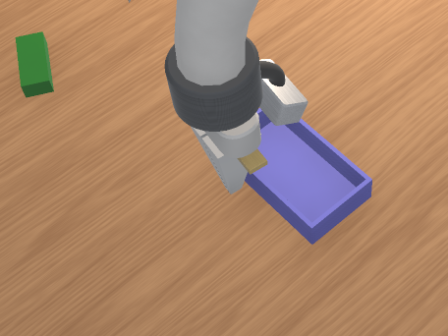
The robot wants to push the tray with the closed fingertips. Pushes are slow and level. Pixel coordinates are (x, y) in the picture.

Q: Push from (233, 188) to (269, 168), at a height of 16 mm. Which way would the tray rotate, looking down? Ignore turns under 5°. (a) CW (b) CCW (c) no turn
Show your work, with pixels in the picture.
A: In the picture, it goes mostly right.
The center of mass is at (293, 170).
The push's line passes above the center of mass.
Pushing right, above the center of mass, turns it clockwise.
Answer: a
